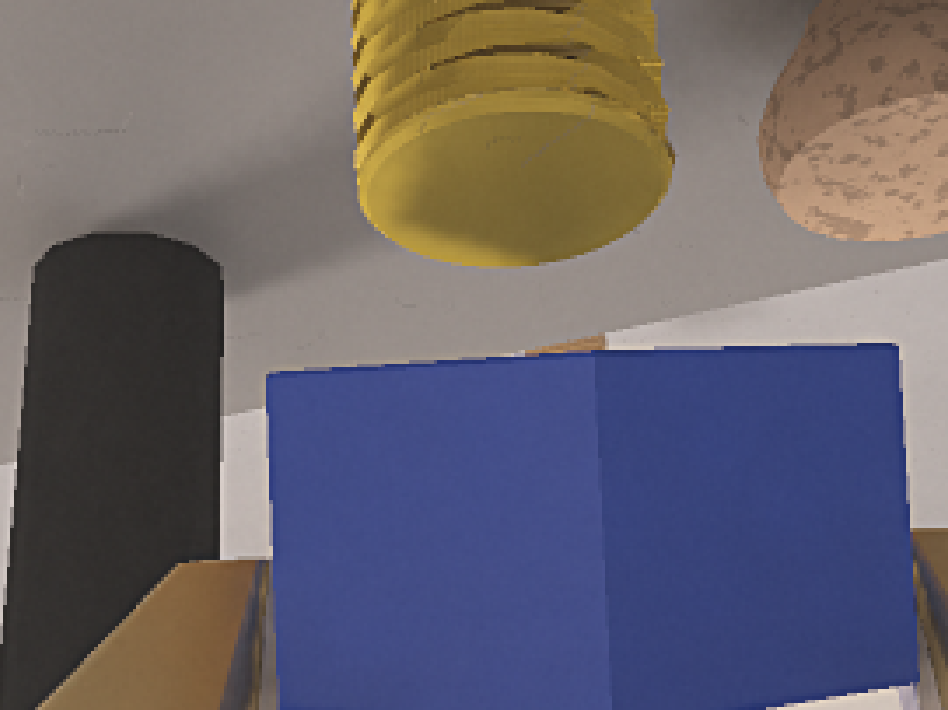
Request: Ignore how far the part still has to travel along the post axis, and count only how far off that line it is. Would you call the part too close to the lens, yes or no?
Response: Yes
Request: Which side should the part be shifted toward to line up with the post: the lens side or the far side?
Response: the far side
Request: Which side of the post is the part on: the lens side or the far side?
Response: the lens side
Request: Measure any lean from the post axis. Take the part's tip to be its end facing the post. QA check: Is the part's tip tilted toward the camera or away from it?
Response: The tip is tilted 23° toward the camera.
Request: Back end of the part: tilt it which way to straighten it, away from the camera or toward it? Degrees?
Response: Toward the camera, 23°
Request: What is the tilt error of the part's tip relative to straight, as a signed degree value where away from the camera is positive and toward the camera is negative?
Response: -23°
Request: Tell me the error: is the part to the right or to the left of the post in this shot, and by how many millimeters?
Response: To the right, 3 millimeters
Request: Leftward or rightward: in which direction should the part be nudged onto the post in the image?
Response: Leftward
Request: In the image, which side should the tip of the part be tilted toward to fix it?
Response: Left
